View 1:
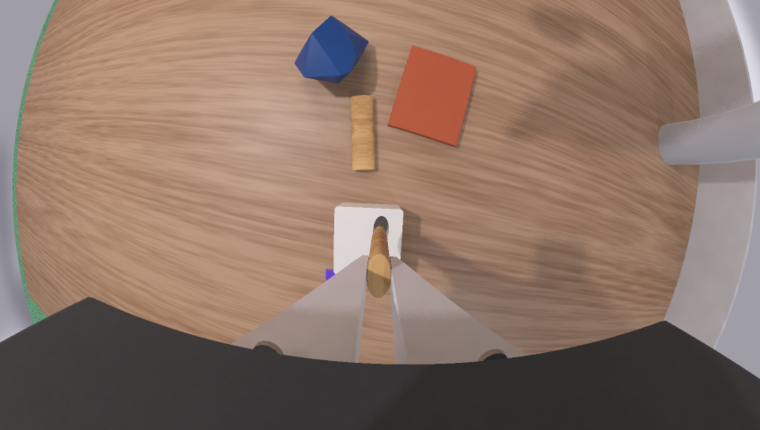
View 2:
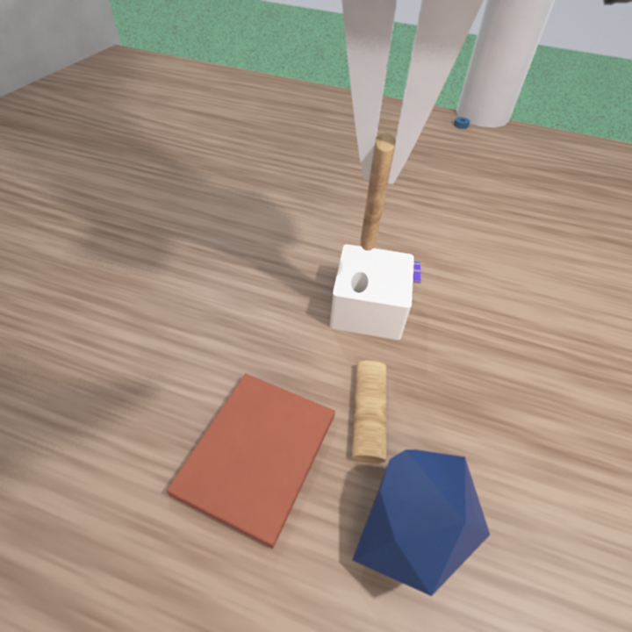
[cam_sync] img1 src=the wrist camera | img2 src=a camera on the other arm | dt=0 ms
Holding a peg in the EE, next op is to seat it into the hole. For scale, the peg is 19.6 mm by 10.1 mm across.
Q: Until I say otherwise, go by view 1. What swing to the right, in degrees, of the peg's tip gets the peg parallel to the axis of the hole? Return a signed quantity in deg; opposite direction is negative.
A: 0.0
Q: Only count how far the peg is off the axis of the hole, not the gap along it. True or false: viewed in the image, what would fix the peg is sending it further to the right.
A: True
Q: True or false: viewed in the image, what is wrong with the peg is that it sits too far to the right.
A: False
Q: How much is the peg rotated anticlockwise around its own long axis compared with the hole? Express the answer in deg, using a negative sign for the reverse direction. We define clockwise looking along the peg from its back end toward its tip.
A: 0.1
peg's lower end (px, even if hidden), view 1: (379, 241)
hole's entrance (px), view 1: (381, 229)
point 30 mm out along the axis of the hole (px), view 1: (381, 238)
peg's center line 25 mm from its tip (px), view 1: (379, 251)
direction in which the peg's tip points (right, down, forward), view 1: [0.00, -0.13, 0.99]
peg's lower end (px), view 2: (368, 241)
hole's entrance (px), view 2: (359, 282)
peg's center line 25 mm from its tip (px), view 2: (374, 207)
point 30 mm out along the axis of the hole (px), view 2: (365, 247)
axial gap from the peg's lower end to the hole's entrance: 34.7 mm
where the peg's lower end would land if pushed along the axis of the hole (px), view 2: (361, 281)
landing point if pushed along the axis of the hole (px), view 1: (379, 230)
